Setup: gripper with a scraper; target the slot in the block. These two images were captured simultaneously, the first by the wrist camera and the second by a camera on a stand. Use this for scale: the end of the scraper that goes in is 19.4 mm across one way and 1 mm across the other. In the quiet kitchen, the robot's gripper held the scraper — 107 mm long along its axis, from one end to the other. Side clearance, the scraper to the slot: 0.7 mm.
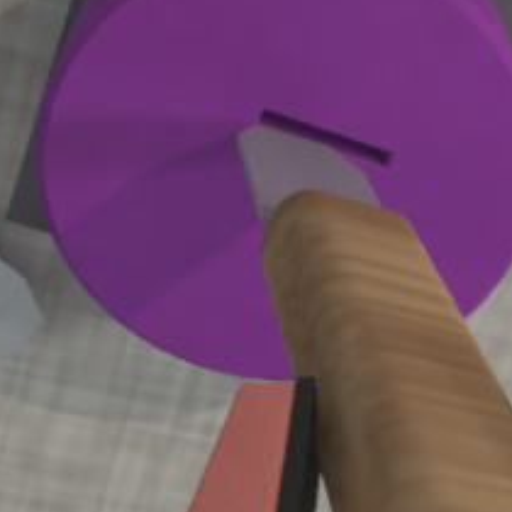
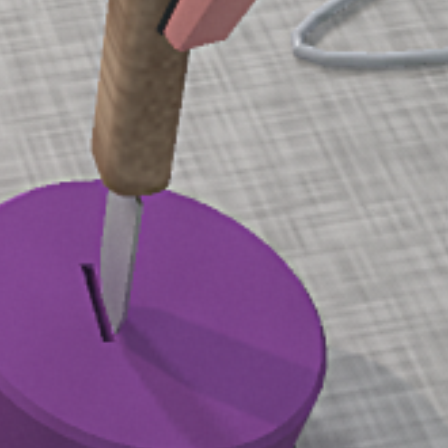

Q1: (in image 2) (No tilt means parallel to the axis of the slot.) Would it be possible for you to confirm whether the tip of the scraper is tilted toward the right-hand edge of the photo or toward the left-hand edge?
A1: It is tilted toward the right-hand edge.

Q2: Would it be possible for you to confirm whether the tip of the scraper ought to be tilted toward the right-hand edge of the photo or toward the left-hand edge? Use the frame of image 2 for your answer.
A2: It ought to be tilted toward the left-hand edge.

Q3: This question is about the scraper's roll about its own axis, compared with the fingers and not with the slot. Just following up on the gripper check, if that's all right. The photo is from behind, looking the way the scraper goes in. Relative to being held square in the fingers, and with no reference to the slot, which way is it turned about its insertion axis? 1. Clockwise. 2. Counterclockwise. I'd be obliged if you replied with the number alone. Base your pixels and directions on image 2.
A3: 1

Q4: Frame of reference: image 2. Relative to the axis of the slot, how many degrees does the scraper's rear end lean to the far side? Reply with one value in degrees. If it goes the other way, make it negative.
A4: 2

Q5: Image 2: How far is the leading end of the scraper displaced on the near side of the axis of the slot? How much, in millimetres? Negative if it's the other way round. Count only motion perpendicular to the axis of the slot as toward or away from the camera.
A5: 4

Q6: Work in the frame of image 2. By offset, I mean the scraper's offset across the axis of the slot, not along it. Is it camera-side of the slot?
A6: Yes.

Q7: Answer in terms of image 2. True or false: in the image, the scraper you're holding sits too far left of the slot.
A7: False

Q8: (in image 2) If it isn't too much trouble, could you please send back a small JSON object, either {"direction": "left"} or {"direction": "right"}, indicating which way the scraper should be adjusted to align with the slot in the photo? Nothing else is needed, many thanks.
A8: {"direction": "left"}
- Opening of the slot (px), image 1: (325, 139)
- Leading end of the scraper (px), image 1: (292, 136)
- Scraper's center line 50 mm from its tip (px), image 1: (357, 292)
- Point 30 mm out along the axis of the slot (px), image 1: (330, 238)
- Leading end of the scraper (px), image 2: (109, 315)
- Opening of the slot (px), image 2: (99, 302)
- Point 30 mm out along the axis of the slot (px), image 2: (137, 196)
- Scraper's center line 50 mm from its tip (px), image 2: (136, 113)
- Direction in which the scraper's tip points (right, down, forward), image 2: [-0.03, 0.73, 0.68]
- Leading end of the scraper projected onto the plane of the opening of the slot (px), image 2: (107, 320)
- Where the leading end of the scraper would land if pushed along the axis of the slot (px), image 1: (292, 132)

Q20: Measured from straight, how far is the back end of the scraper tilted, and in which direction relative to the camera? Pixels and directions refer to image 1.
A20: 4°, toward the camera
